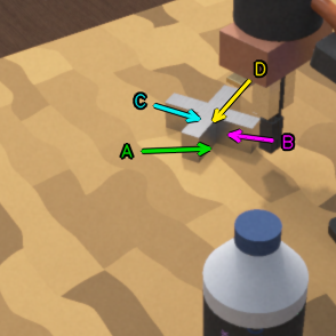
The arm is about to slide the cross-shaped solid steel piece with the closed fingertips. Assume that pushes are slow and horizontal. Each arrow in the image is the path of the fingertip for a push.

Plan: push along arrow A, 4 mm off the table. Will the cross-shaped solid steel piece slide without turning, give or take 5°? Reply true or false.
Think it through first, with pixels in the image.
The push goes from (143, 151) to (208, 148).
In the image, it goes mostly right.
The center of mass is at (211, 123). Projected to the push's height, it's at (211, 132).
The push's line passes below the center of mass.
Pushing right, below the center of mass, turns it counterclockwise.
Answer: false
